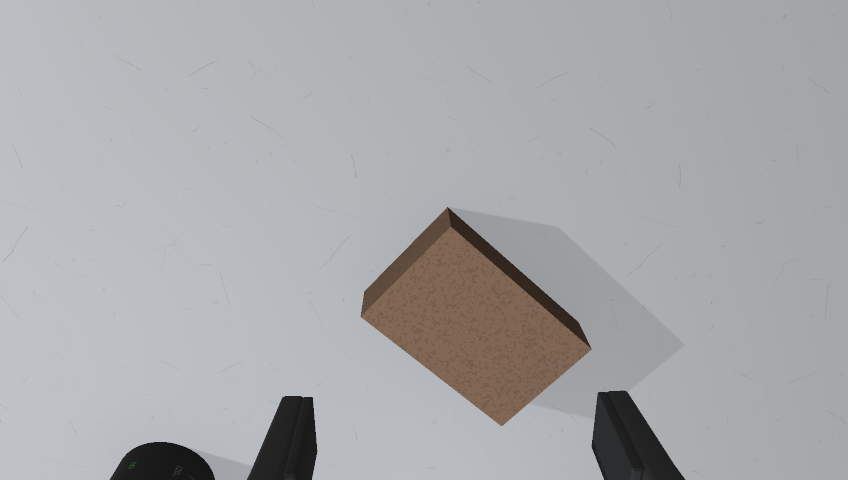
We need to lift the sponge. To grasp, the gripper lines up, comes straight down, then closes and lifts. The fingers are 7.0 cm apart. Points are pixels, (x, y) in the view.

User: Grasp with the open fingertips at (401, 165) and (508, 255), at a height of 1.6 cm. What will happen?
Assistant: A finger hits the sponge on the way in.
